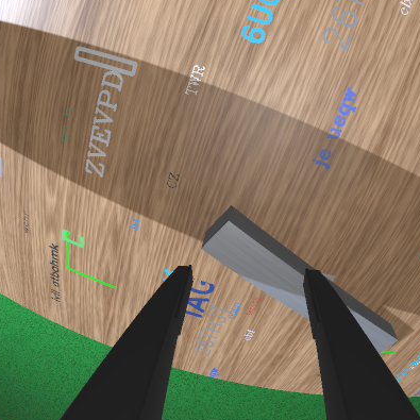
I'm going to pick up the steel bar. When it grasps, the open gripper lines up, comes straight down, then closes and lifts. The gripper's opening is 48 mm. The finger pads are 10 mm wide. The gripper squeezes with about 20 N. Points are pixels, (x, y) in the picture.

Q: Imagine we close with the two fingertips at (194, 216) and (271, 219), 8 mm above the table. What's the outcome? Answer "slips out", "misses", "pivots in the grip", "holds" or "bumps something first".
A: slips out
